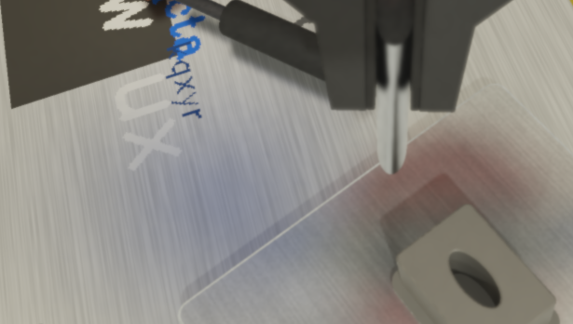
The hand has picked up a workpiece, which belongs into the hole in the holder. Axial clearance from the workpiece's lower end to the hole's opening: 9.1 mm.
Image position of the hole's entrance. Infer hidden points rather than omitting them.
[474, 278]

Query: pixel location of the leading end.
[391, 144]

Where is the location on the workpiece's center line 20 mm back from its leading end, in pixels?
[393, 82]

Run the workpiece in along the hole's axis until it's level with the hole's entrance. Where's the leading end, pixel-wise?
[395, 166]

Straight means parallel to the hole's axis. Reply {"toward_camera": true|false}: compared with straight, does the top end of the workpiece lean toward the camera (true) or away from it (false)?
{"toward_camera": false}

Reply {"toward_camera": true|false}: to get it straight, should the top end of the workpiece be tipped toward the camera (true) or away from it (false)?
{"toward_camera": true}

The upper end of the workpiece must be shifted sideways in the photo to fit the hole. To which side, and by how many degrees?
Left, 6°

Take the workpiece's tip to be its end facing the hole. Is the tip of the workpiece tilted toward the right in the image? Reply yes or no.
no

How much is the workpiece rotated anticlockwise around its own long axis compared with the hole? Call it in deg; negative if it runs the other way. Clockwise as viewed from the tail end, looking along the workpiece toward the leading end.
-38

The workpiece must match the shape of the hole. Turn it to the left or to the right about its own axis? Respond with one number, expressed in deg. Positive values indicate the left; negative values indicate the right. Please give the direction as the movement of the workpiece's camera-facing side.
-38

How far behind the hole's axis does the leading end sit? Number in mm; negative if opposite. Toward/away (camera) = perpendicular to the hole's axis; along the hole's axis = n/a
+24.6

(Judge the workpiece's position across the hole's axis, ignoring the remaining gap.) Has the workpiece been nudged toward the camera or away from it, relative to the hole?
Away from it
